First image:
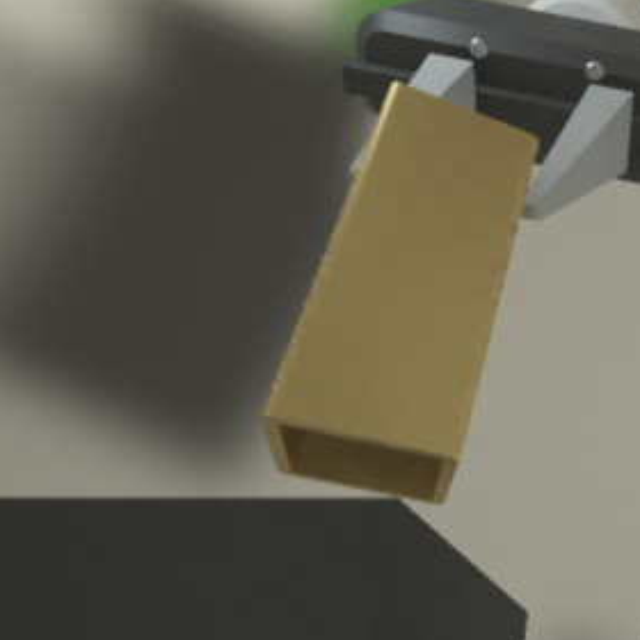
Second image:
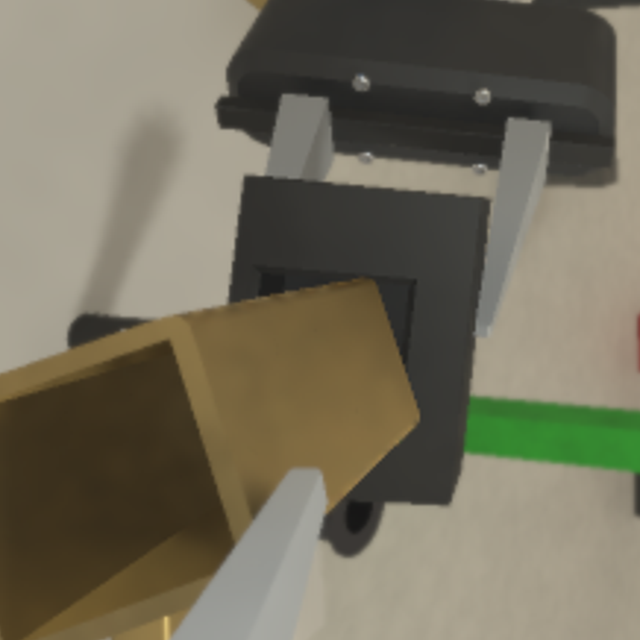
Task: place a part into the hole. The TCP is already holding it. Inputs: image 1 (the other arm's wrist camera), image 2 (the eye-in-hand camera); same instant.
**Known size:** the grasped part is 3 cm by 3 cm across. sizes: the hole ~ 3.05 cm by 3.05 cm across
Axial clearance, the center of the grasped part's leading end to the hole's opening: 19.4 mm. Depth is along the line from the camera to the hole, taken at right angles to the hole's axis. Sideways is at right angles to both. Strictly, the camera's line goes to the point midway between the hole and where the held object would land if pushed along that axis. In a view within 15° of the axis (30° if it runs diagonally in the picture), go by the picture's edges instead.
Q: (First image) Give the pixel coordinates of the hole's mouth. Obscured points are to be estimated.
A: [360, 572]

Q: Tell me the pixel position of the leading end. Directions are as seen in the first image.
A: [364, 466]

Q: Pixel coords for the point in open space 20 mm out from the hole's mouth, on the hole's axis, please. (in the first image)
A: [384, 461]

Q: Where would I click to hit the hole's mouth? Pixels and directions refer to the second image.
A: [325, 352]

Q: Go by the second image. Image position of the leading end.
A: [321, 376]

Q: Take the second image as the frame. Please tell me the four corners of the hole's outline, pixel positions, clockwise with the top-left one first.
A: [258, 273], [408, 286], [391, 431], [240, 421]

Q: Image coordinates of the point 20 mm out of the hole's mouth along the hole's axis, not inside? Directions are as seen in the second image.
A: [299, 370]

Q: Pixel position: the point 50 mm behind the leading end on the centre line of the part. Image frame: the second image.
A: [196, 438]

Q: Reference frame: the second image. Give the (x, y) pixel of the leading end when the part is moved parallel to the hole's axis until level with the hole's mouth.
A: [344, 358]

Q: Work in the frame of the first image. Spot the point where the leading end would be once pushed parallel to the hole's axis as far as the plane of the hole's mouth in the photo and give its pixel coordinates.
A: [339, 573]

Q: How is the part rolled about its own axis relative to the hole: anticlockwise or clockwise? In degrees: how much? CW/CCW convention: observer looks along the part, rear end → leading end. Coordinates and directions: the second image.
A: Anticlockwise, 25°

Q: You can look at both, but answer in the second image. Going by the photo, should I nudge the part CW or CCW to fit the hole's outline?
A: Nudge it 25° CW.

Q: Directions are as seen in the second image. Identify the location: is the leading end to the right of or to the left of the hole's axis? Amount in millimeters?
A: Right, 4 mm

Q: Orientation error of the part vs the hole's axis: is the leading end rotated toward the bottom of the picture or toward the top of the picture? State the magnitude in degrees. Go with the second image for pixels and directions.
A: Down, 1°

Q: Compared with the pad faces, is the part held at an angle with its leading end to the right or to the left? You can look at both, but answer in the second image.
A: Left

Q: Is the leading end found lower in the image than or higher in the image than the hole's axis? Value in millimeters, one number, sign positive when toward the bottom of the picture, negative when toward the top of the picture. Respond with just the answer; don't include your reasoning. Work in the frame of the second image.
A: 1

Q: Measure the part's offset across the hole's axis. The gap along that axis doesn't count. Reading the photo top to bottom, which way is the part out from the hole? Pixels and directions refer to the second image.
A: Toward the bottom

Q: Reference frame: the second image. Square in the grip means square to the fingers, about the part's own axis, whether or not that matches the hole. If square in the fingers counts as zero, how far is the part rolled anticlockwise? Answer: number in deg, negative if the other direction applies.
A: 19

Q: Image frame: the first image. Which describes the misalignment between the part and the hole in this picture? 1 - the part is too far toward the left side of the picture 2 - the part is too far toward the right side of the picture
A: 1

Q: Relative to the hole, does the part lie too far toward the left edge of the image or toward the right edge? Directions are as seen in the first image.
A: It lies too far toward the left edge.

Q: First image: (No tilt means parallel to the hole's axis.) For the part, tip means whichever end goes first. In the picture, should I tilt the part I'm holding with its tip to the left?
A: No

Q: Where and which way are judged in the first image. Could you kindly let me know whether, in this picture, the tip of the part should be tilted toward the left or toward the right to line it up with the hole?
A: The tip should be tilted toward the right.
